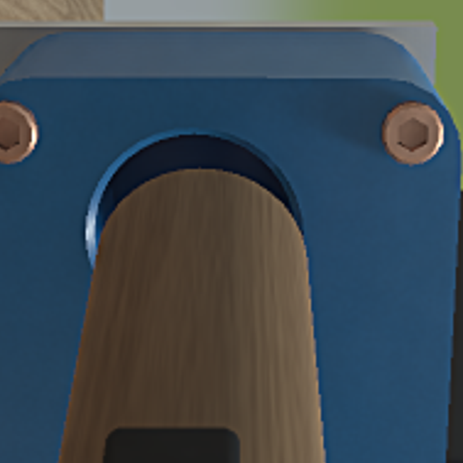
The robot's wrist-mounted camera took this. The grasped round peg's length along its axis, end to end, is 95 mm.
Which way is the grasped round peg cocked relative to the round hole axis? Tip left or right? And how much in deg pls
0°
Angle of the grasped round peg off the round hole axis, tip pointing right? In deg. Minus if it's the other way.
0
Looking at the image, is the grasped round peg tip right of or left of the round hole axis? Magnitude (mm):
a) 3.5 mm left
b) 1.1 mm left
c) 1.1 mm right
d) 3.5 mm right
c
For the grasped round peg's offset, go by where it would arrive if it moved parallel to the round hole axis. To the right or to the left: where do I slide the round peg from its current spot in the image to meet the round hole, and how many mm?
To the left, 1.1 mm
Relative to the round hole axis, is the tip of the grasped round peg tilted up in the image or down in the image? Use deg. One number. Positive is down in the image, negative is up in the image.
-9
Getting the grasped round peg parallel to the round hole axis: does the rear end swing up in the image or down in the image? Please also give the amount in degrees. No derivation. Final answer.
Up, 9°
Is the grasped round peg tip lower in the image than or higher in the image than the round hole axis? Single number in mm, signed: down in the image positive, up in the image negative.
0.6
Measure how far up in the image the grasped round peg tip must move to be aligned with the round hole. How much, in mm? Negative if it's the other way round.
0.6
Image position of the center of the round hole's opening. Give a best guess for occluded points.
(194, 236)
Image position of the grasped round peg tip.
(201, 269)
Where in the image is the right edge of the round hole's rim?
(295, 237)
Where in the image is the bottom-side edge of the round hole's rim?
(195, 333)
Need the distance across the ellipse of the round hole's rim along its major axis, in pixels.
202 px
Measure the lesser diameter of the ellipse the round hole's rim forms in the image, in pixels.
196 px
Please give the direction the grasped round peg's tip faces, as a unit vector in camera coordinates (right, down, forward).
[0.00, -0.52, 0.86]
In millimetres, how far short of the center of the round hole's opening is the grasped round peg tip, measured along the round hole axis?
Hard to tell when looking along the axis: about 0 to 16 mm. A look from the side would settle it.
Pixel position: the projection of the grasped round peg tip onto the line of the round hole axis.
(191, 262)
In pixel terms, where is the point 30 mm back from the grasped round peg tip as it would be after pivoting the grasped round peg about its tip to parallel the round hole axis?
(191, 364)
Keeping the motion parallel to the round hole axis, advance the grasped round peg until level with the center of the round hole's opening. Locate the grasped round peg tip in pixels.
(204, 242)
